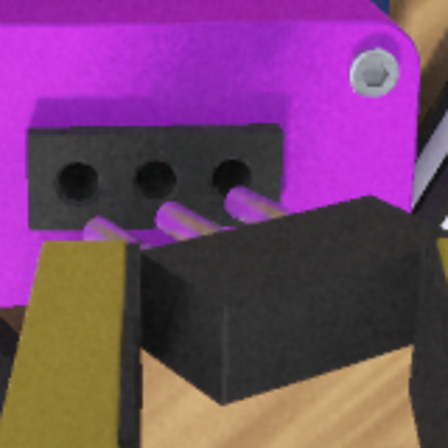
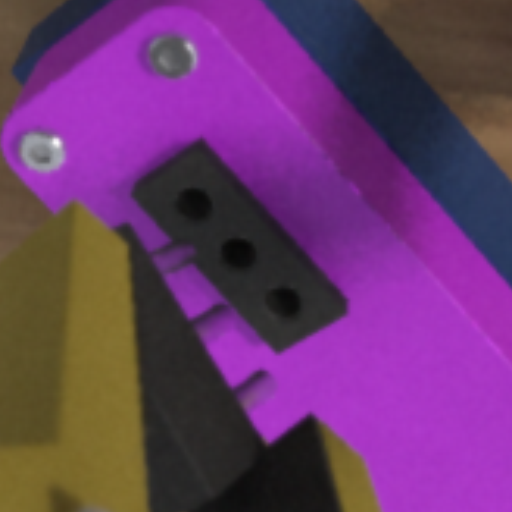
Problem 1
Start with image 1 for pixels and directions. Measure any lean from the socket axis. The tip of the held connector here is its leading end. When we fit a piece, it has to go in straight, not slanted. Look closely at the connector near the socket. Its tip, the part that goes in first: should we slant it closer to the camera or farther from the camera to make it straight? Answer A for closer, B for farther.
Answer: B

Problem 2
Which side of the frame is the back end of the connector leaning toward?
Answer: Right

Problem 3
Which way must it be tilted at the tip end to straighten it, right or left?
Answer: right
